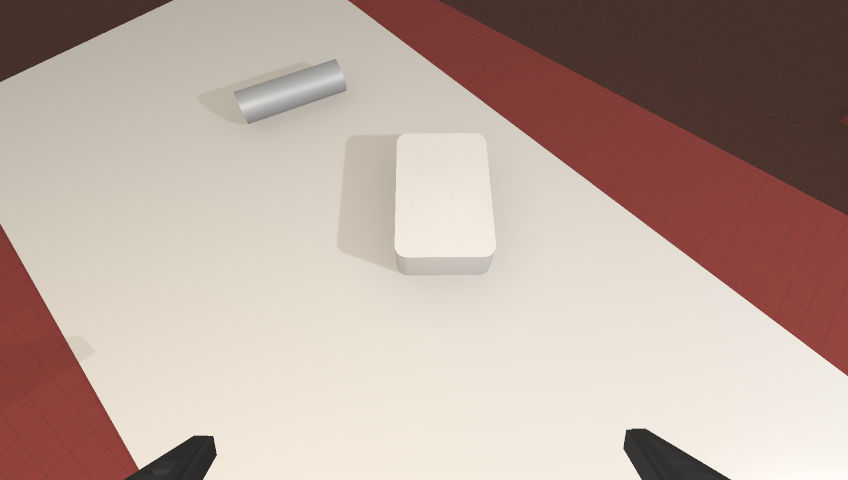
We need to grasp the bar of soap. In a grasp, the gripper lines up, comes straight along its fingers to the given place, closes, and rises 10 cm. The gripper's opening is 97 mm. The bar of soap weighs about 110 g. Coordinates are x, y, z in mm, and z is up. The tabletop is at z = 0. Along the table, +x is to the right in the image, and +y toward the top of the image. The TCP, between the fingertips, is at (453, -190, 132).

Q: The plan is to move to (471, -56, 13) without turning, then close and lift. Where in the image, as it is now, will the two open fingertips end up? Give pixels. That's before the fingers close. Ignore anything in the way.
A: (372, 214) and (528, 213)

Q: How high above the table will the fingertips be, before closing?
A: 13 mm

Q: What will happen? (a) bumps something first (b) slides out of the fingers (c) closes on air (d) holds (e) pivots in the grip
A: d
